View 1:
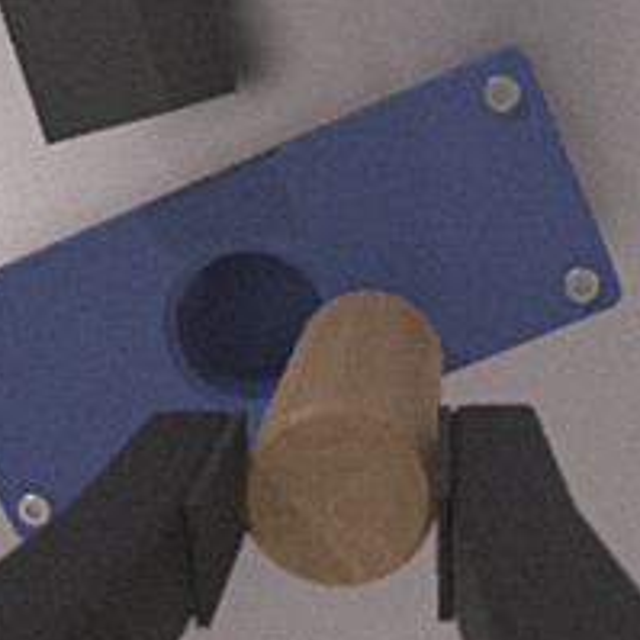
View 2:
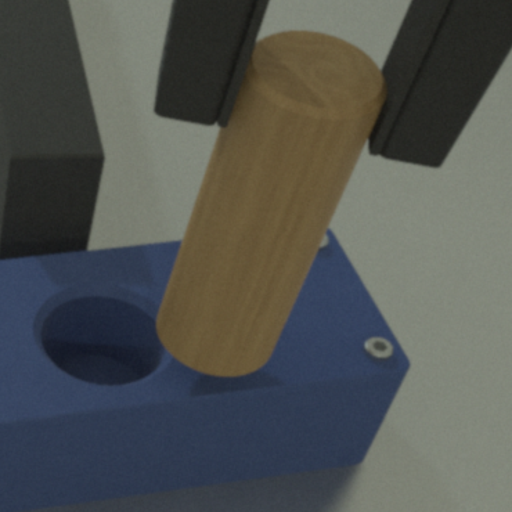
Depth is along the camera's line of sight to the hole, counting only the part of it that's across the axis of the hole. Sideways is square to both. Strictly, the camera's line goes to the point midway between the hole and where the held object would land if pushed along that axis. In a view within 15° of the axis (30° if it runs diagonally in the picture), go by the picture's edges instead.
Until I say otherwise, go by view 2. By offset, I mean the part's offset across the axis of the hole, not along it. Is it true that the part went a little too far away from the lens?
No

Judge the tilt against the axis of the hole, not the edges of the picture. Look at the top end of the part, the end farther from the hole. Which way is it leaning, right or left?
Right

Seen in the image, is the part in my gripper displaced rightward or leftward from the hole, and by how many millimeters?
Rightward, 19.6 mm

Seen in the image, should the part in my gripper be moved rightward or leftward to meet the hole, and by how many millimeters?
Leftward, 19.6 mm

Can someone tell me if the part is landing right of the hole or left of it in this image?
It's landing right of it.
